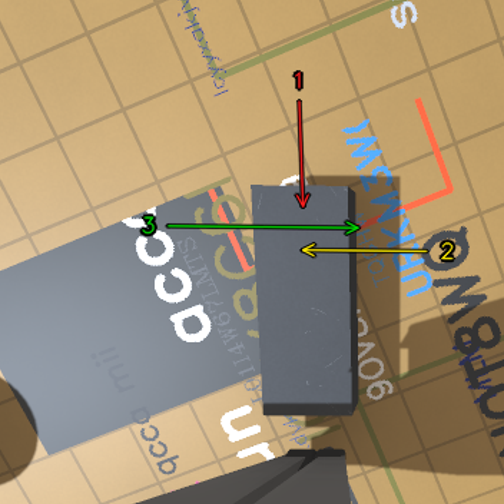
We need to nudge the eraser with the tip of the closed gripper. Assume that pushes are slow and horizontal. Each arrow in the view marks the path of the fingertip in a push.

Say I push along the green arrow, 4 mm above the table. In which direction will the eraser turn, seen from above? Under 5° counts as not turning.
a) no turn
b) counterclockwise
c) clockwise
c
